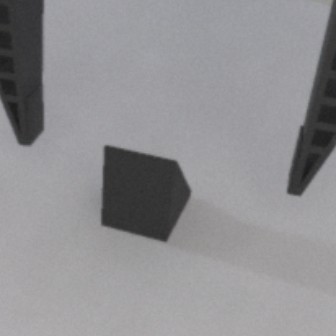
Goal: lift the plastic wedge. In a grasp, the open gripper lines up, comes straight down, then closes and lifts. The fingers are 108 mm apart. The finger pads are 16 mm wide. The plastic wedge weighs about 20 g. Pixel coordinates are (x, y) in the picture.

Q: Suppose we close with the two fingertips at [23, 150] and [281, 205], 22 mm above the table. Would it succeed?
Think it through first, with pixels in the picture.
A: Way in: clear.
The fingers overlap it by 15 mm from their tips.
Width at the pads: 28 mm
Once gripped, the pads press on it head-on.
Weight: about 20 g
Center of mass: [145, 191], 5 mm horizontally from the middle of where it's gripped
The pads can hold that.
Answer: Yes
